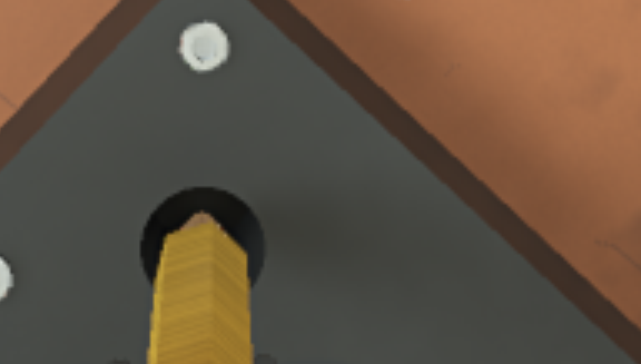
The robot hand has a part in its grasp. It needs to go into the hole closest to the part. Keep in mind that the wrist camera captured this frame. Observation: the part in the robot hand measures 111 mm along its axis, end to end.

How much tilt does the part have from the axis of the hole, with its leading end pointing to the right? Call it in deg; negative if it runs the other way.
1.1
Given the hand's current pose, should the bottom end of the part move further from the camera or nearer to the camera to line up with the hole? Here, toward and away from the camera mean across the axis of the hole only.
further
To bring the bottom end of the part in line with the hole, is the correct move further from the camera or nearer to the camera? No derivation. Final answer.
further
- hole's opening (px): (202, 249)
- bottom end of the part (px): (202, 213)
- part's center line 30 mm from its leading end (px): (199, 331)
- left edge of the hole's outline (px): (140, 252)
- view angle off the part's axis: 16.1 degrees
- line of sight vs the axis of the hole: 17.9 degrees
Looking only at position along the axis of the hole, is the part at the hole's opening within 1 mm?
yes
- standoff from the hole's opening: 0.2 mm
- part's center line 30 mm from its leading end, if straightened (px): (207, 337)
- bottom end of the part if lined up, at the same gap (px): (202, 249)
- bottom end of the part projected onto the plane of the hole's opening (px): (202, 212)
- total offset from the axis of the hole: 3.2 mm
